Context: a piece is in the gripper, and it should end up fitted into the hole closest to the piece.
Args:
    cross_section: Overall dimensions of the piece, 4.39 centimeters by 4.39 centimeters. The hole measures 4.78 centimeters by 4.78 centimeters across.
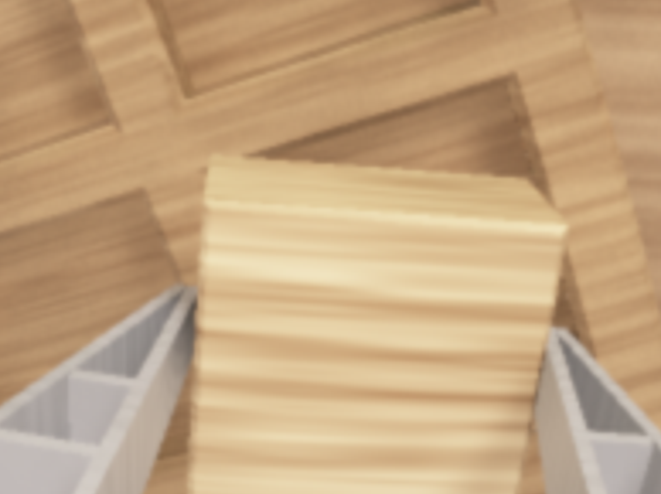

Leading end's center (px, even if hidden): (354,313)
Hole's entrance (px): (403,271)
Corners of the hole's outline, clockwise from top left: (211,178), (507,87), (584,357), (311,430)
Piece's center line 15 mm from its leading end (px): (364,357)
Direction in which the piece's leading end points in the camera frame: [-0.06, -0.25, 0.97]
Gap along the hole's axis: 17.1 mm
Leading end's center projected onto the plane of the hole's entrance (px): (360,265)
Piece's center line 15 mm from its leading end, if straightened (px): (348,363)
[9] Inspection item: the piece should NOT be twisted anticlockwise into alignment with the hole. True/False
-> False
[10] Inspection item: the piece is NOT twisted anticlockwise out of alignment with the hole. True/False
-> True
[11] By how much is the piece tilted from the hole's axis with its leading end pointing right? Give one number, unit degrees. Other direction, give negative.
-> -8
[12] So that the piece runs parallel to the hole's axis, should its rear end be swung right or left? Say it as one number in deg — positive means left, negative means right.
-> +8
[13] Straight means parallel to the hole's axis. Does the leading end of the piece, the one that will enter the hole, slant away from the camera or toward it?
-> away
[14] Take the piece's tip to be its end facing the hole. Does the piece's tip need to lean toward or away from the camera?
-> It needs to lean toward the camera.
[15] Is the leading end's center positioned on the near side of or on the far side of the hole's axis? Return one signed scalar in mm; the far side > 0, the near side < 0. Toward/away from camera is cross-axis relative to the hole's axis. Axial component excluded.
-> -0.5
